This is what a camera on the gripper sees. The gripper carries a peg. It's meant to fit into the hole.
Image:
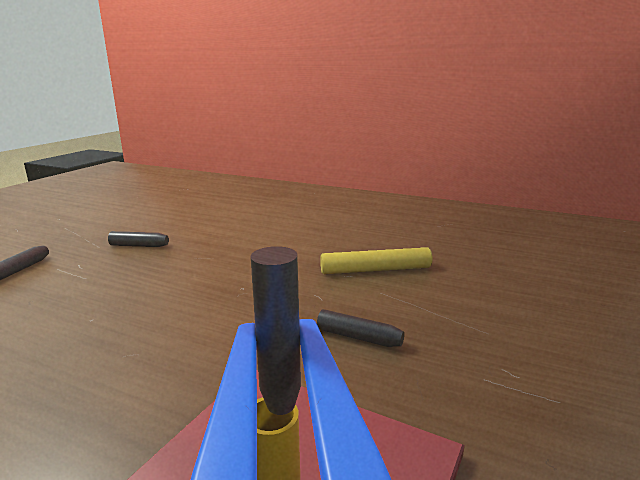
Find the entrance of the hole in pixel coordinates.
[271, 414]
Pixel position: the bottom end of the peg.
[281, 405]
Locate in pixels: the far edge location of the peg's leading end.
[280, 395]
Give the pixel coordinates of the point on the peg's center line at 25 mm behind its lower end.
[278, 343]
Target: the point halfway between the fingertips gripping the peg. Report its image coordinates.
[277, 328]
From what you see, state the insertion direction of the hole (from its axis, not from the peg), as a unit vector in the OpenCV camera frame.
[0.01, 0.93, 0.37]
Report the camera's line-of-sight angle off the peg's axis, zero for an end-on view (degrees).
49 deg
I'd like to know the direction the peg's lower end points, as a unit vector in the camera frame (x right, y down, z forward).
[0.01, 0.93, 0.37]
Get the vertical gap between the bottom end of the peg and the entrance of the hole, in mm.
7.2 mm
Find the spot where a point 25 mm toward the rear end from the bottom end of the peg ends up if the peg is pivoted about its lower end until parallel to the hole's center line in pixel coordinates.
[278, 343]
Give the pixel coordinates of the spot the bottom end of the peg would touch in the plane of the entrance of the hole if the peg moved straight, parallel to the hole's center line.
[281, 421]
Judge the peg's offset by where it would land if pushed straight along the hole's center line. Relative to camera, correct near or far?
Far
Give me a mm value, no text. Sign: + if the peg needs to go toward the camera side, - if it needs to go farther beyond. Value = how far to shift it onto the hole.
-4.2
